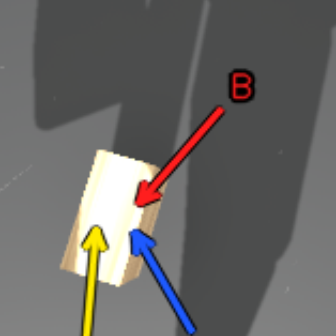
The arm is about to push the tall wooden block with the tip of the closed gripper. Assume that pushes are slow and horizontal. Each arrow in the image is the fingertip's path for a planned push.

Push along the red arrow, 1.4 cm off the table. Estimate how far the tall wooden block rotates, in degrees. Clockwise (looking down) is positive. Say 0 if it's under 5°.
0
